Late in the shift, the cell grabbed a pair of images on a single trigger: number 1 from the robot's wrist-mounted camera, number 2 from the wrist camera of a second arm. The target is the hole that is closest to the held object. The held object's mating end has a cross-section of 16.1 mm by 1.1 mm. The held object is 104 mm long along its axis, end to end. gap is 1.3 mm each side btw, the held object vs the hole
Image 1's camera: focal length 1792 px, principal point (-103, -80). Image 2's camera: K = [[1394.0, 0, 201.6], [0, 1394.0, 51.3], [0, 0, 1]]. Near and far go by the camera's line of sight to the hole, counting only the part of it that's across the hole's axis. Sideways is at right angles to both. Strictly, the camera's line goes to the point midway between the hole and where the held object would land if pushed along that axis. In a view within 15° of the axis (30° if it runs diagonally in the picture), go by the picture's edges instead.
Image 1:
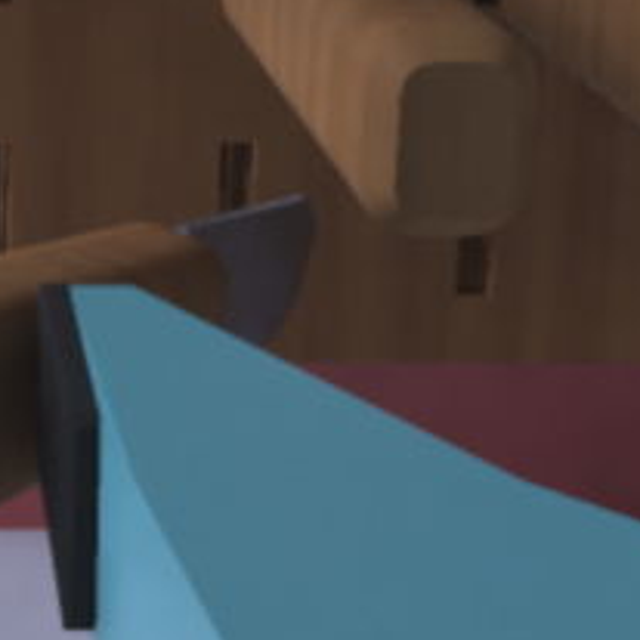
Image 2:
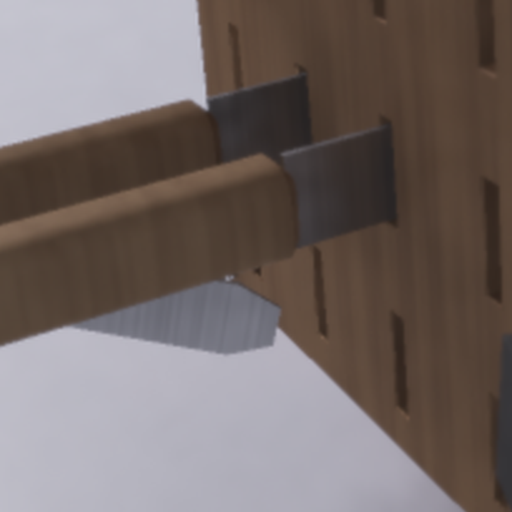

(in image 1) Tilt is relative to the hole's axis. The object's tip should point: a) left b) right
a
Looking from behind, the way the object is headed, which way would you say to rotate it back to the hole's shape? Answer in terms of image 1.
Counterclockwise.
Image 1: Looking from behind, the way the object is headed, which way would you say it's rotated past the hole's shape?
Clockwise.
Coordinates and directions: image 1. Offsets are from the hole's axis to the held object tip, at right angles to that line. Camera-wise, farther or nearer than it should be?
Farther
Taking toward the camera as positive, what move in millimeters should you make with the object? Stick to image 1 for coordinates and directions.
3.1 mm
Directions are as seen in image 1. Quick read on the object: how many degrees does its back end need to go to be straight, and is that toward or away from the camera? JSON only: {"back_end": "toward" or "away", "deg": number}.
{"back_end": "away", "deg": 27}
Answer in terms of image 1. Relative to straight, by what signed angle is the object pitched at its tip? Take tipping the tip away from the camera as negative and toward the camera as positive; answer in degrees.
-27°
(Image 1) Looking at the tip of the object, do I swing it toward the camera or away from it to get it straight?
Toward
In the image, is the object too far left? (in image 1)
No
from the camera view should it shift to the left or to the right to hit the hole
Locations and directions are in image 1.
to the left
